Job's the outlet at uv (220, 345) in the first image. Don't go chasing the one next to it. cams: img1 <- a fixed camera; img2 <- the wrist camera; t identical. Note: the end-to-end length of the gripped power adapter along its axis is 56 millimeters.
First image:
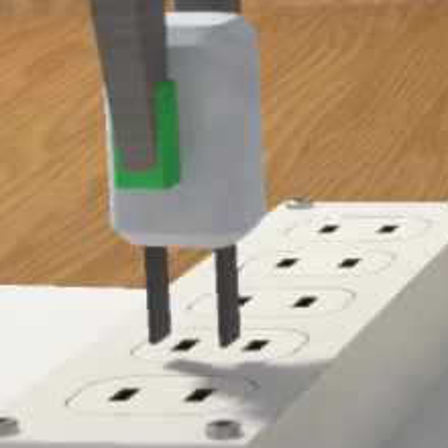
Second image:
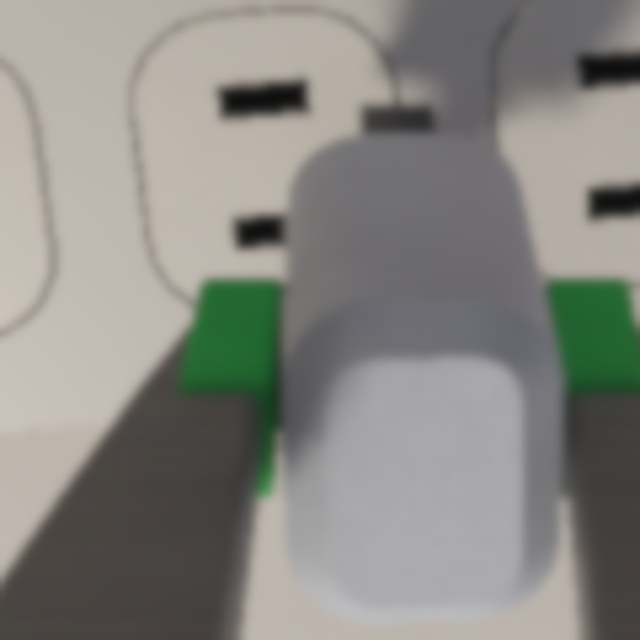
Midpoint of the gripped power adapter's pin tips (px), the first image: (195, 341)
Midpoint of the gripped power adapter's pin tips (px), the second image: (396, 178)
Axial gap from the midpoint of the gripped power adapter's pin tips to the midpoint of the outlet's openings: 3.5 mm
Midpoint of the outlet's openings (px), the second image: (270, 165)
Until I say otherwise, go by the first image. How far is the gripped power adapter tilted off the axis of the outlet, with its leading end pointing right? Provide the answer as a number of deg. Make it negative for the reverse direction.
0
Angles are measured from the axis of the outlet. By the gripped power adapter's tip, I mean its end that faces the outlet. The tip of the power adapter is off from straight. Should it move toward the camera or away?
toward
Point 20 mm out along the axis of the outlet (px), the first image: (214, 233)
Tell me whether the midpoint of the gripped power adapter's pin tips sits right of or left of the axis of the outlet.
Left
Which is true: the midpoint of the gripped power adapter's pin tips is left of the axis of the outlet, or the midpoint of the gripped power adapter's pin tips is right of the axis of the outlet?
Left
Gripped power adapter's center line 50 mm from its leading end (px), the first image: (180, 53)
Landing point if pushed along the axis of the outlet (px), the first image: (196, 361)
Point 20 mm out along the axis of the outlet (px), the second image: (260, 257)
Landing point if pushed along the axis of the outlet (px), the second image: (396, 163)
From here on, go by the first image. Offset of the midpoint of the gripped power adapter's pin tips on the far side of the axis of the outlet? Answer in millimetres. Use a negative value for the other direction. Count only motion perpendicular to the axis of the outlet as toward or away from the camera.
-10.4
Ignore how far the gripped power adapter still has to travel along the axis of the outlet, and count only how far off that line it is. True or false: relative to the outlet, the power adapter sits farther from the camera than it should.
False
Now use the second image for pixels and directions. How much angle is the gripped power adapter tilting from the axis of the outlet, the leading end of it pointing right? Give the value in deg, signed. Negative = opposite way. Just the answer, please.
-1
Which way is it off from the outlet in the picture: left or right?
Right
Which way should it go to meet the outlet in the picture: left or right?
Left
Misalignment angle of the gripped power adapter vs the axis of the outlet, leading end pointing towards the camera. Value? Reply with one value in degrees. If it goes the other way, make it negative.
-1
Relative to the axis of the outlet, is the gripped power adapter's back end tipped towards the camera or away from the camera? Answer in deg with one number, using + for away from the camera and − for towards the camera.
-1
